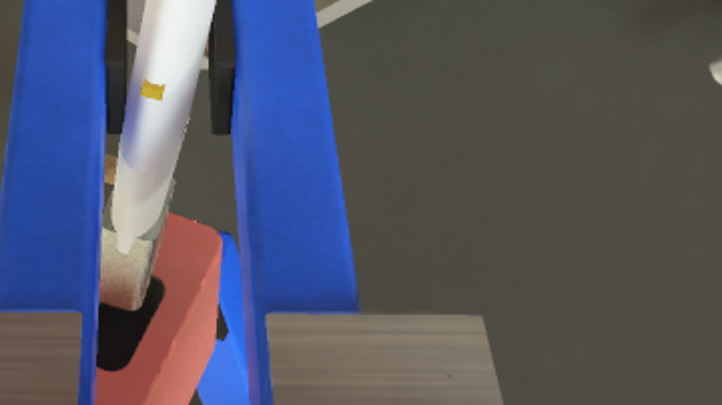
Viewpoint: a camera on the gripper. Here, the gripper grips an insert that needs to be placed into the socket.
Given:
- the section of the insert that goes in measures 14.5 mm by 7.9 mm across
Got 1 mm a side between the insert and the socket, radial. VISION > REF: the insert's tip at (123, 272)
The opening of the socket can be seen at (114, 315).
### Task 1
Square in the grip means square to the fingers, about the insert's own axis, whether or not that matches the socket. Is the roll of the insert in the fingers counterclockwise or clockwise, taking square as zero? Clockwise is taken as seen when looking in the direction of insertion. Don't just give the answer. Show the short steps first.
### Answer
Across its tip, its midline runs from (98, 264) to (149, 279)
Square in the fingers, that would run from (97, 268) to (149, 275)
So it's rolled about 13° clockwise
Answer: clockwise
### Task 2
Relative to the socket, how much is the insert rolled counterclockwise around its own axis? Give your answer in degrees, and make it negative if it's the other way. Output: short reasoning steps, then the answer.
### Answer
Across its tip, its midline runs from (98, 264) to (149, 279)
Matched to the socket, that would run from (100, 261) to (147, 282)
So it's rolled about 11° counterclockwise
Answer: 11
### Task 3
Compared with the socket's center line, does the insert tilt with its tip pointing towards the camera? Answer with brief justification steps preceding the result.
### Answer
Tip at (123, 272)
30 mm back along its center line: (159, 103)
If it were straight, that would be at (120, 130)
The difference has a component of 30.6 px away from the camera
At about 5.87 px/mm, that's 30.6 / 5.87 = 5.2 mm
Its back end leans asin(5.2 / 30) = 10° that way, so its tip points towards the camera
Answer: yes
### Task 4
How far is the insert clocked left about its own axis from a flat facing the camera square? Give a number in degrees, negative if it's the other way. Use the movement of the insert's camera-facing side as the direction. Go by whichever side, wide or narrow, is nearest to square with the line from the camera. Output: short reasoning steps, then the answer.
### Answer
Across its tip, its midline runs from (98, 264) to (149, 279)
Square to the camera, that would run from (97, 266) to (149, 277)
So it's rolled about 5° left
Answer: 5
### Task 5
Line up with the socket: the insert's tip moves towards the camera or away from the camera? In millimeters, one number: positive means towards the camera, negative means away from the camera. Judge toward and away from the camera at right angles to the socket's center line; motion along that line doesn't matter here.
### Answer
2.9
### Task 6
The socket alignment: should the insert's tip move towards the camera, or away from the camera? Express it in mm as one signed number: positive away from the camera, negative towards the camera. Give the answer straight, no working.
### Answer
-2.9
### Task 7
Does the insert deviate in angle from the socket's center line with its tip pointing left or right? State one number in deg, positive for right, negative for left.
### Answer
-10
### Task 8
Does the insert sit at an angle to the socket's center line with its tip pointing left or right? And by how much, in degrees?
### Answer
left, 10°
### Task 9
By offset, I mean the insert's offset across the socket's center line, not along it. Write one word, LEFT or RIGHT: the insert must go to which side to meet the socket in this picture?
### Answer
LEFT
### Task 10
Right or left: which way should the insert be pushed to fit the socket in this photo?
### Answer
It should be pushed to the left.
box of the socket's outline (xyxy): [64, 264, 162, 369]
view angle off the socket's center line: 33°
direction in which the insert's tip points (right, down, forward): [-0.17, 0.84, 0.52]
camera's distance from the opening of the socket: 17.7 cm
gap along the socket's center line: 6.3 mm
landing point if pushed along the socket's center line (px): (124, 297)
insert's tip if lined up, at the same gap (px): (113, 289)
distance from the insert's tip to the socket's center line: 3.2 mm
